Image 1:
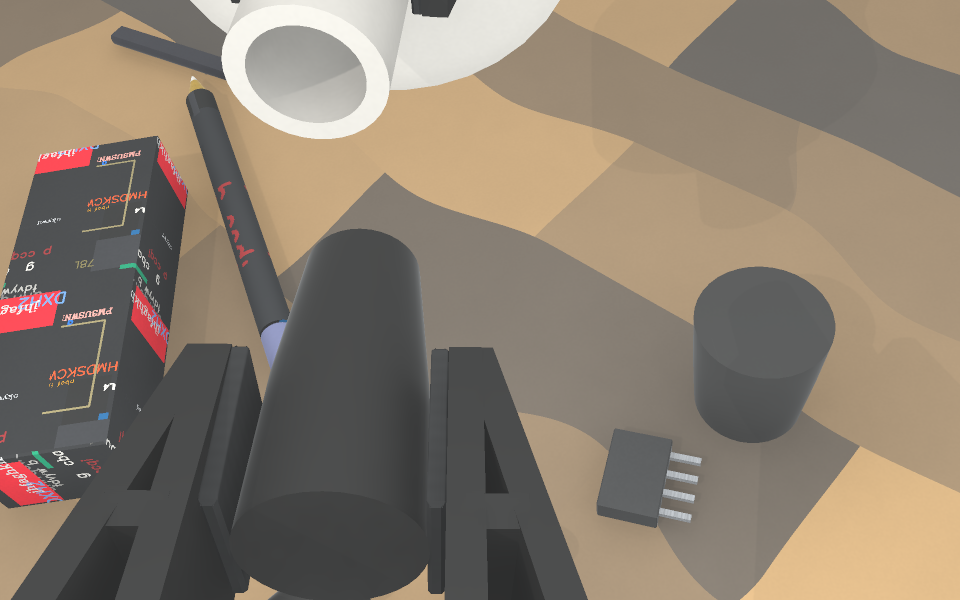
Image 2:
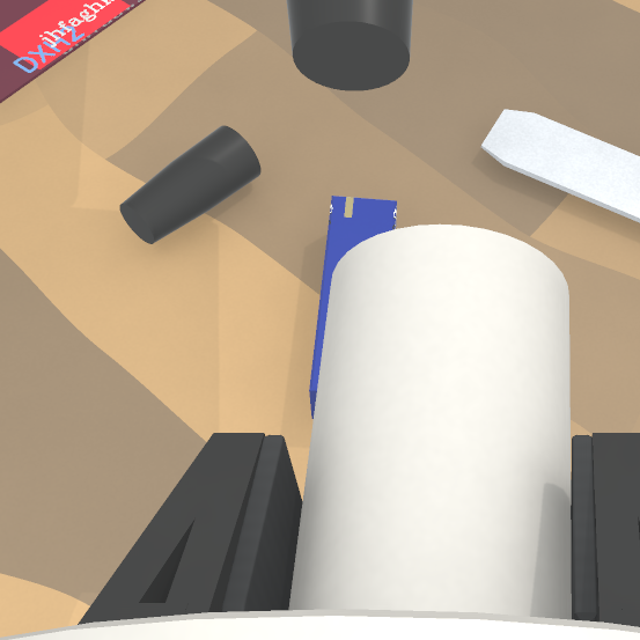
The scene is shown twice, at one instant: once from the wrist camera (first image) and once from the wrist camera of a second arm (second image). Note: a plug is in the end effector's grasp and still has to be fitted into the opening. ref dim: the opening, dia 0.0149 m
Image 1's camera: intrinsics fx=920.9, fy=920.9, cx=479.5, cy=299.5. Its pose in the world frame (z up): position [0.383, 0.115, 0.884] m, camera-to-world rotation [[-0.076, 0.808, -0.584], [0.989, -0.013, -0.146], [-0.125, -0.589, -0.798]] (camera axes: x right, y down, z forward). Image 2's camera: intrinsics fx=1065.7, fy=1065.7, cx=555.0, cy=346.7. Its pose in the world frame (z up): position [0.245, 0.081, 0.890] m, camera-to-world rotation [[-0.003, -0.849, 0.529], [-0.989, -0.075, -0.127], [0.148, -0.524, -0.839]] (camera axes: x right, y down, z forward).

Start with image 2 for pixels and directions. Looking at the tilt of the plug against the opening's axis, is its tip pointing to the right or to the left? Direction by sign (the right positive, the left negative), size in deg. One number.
7
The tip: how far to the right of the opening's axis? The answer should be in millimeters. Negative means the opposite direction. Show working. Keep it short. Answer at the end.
Tip at (351, 57), opening at (451, 296)
Gap along the axis ≈ 29.2 mm
Pushed straight in, it lands at (319, 300)
Its miss has a component of 131.0 px to the left
Scale that way ≈ 11.67 px/mm
Offset = 131.0 / 11.67 = 11.2 mm
=> -11.2
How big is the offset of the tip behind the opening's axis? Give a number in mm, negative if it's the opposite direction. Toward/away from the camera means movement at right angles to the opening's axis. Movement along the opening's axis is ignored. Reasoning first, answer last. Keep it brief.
Image 2: tip at (351, 57), opening at (451, 296)
Image 1: tip at (363, 273), opening at (306, 76)
Let g be the gap along the axis, d the offset away from image 2's camera, and s the offset to the right in image 2
s ≈ -11.2 mm
In image 2 it looks 23.4 mm out along the axis: 0.84 g - 0.55 d - 0.04 s = 23.4
In image 1 it looks 17.0 mm out along the axis: 0.67 g + 0.64 d + 0.38 s = 17.0
Solving: g = 29.1 mm, d = 2.7 mm
=> 2.7
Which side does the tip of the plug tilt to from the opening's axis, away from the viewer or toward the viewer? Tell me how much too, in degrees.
Away, 9°
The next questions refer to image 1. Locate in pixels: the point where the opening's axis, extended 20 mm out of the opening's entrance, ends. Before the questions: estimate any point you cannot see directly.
(270, 195)
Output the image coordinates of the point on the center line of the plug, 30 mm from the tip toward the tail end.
(334, 521)
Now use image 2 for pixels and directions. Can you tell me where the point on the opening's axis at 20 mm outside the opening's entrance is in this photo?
(461, 122)
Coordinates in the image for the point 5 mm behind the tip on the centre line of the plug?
(350, 16)
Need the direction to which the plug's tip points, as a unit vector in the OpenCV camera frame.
[0.09, 0.93, -0.34]
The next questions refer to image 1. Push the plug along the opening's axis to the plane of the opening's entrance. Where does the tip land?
(400, 87)
